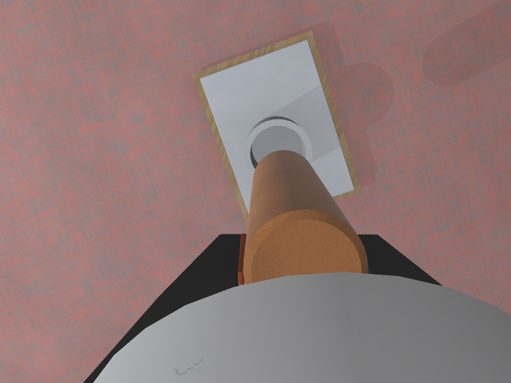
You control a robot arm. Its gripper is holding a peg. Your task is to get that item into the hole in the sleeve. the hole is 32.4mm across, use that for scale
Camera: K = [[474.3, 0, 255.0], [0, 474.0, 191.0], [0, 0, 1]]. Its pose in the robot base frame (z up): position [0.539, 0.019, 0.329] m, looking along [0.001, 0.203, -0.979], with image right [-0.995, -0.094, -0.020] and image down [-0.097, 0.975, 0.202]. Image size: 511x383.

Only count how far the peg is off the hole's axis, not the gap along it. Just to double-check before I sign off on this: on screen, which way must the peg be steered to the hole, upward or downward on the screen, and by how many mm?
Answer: Upward, 7.8 mm
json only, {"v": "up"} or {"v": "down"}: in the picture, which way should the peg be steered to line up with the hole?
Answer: {"v": "up"}
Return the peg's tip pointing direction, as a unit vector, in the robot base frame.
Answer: [0.01, 0.00, -1.00]
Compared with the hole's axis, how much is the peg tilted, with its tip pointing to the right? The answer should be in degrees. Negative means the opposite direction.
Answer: 0
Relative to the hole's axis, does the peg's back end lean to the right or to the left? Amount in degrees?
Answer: 0°
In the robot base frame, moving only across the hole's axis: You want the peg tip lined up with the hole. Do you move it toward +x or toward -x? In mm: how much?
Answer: +x, 2.5 mm
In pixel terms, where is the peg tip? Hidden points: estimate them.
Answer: (283, 180)
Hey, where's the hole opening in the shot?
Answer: (278, 153)
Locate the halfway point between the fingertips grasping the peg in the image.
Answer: (298, 238)
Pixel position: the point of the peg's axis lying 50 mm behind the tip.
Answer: (289, 202)
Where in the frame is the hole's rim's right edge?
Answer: (305, 153)
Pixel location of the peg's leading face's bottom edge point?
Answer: (283, 206)
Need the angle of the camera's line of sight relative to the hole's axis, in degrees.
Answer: 7°
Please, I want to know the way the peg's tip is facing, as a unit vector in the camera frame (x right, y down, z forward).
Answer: [0.01, -0.20, 0.98]
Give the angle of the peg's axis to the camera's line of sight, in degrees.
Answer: 11°
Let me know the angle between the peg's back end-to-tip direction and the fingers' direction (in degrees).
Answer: 15°
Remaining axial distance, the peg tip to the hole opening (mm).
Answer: Unclear when looking along the axis: about 37 to 65 mm. A side view would settle it.
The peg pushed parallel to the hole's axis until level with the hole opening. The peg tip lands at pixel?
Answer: (280, 167)
